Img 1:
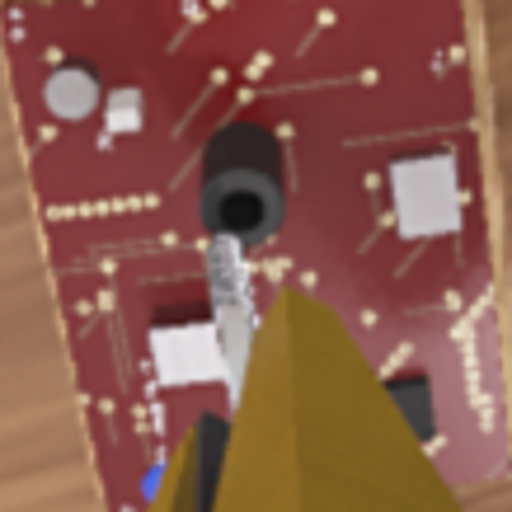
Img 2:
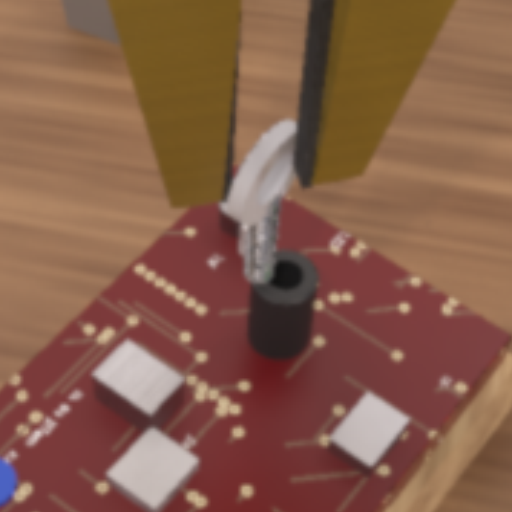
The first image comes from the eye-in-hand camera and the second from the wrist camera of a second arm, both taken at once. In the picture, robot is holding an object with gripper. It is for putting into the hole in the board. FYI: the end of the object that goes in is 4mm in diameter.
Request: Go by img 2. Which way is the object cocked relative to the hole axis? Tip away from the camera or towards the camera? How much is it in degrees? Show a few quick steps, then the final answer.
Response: If it were straight, the object would be seen about 37° from end-on
It's seen about 30° from end-on
Its tail end leans 37 - 30 = 7° towards the camera, so its tip points away from the camera
So: 7° away
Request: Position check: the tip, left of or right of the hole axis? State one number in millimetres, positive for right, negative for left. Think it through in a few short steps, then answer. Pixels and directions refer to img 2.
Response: Tip at [258, 271], hole at [285, 274]
Gap along the axis ≈ 2.1 mm
Pushed straight in, it lands at [257, 280]
Its miss has a component of 26.8 px left
Scale that way ≈ 7.32 px/mm
Offset = 26.8 / 7.32 = 3.7 mm
So: -3.7
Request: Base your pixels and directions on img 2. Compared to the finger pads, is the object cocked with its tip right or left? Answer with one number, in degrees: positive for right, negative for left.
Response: 2
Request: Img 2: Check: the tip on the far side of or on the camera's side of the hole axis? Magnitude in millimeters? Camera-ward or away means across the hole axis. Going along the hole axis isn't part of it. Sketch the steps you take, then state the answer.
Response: Img 2: tip at [258, 271], hole at [285, 274]
Img 1: tip at [224, 248], hole at [242, 210]
Let g be the gap along the axis, d the offset away from img 2's camera, and s the offset to the right in img 2
s ≈ -3.7 mm
In img 2 it looks 0.0 mm out along the axis: 0.6 g + 0.8 d + 0.01 s = 0.0
In img 1 it looks 4.0 mm out along the axis: 0.42 g - 0.68 d - 0.6 s = 4.0
Solving: g = 1.9 mm, d = -1.4 mm
So: 1.4 mm to the camera's side
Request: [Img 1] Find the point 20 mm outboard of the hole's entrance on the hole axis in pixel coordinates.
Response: [241, 299]
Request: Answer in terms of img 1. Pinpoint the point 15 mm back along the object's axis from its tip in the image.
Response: [235, 326]
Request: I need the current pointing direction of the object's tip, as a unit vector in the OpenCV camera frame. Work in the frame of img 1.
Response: [-0.08, -0.30, 0.95]
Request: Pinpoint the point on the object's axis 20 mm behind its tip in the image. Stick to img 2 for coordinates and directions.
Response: [266, 189]
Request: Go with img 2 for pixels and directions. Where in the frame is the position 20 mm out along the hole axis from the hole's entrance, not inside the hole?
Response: [295, 179]
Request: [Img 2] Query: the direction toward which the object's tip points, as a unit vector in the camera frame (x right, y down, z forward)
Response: [-0.07, 0.47, 0.88]
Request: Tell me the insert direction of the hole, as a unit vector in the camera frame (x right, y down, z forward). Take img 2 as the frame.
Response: [-0.07, 0.57, 0.82]
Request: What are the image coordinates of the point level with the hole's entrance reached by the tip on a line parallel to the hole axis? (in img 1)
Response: [225, 240]
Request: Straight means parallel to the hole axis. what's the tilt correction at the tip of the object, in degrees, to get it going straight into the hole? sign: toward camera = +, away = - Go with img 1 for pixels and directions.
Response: -5°
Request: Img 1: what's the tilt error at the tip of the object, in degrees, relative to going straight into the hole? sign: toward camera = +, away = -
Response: +5°
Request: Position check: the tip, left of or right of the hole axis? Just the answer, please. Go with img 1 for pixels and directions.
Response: left
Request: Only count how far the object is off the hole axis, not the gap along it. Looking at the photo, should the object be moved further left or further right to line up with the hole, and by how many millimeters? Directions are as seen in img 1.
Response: Further right, 1.8 mm
